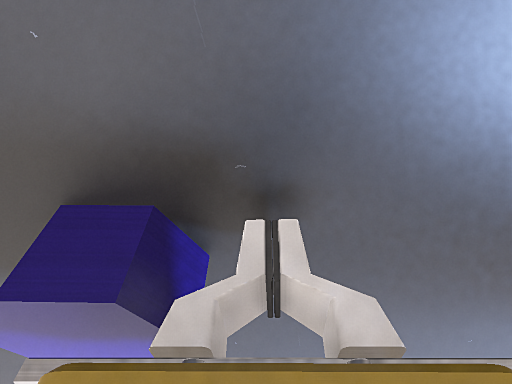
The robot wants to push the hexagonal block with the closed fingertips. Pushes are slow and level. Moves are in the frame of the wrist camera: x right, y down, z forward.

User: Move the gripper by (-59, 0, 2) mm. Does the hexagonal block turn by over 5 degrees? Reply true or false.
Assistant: true

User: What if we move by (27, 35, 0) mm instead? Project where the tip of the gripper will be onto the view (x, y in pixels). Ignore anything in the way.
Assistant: (345, 335)

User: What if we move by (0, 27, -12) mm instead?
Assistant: (273, 329)
